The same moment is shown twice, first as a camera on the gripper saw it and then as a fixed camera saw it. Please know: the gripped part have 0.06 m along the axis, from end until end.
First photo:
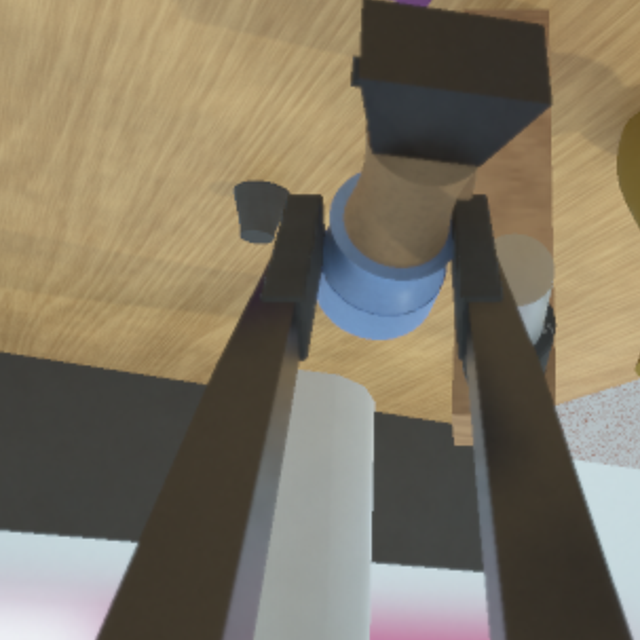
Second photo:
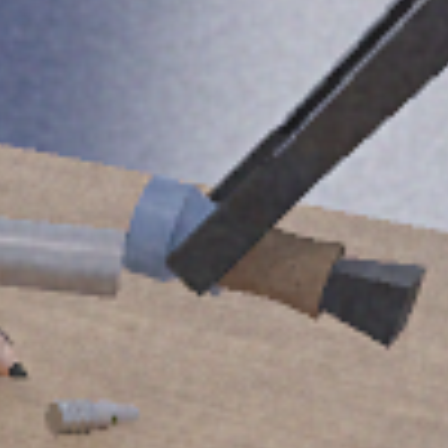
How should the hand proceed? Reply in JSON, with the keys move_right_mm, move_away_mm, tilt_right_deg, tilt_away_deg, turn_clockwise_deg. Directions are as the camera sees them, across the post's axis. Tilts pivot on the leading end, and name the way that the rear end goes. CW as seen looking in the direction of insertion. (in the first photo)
{"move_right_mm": 25.3, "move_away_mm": 2.2, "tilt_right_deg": -15, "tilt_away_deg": -7, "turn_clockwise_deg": 0}
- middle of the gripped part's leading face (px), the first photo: (374, 284)
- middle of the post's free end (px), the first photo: (515, 269)
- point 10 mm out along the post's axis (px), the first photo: (518, 247)
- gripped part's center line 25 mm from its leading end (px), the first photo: (401, 207)
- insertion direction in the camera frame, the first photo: [0.06, 0.42, 0.91]
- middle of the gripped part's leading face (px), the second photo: (140, 222)
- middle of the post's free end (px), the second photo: (120, 264)
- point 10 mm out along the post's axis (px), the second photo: (169, 270)
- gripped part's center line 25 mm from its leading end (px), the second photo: (249, 256)
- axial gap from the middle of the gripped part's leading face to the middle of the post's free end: 3.2 mm
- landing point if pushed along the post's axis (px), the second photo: (125, 220)
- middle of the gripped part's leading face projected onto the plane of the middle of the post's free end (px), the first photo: (376, 290)
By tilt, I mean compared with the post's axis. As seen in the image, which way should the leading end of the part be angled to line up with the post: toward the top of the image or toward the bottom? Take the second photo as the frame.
bottom
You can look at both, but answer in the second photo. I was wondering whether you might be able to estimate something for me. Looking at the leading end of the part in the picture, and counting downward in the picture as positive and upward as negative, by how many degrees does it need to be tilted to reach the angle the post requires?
+11°
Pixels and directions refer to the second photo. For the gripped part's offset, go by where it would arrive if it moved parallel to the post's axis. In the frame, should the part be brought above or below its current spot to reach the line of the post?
Below
